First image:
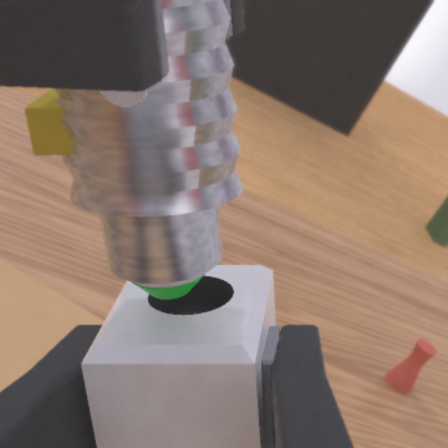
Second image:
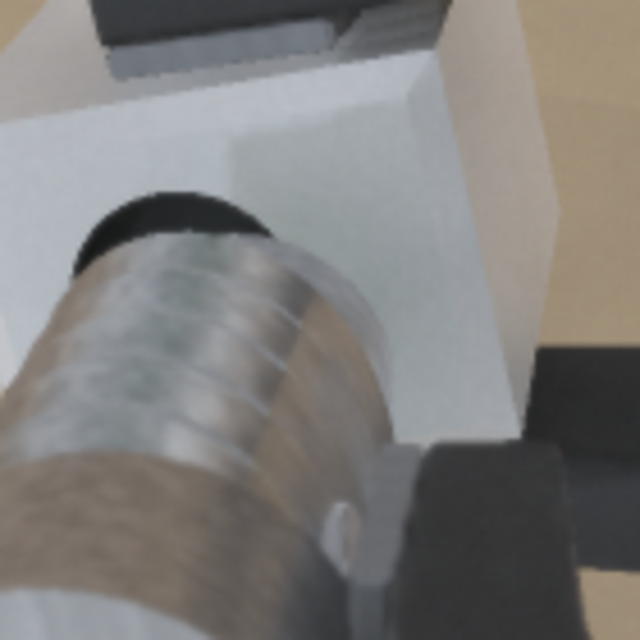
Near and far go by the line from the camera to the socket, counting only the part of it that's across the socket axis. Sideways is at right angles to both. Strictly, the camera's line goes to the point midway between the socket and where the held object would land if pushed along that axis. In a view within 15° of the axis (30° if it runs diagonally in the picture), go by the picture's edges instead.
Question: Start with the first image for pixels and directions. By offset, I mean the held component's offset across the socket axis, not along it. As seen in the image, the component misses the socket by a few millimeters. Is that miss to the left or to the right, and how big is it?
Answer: To the left, 3.5 mm
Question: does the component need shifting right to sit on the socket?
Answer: yes
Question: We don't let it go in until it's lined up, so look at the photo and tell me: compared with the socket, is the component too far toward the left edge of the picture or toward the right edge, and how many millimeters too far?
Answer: Toward the left edge, 3.5 mm
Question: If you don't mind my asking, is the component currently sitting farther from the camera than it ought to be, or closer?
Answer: closer
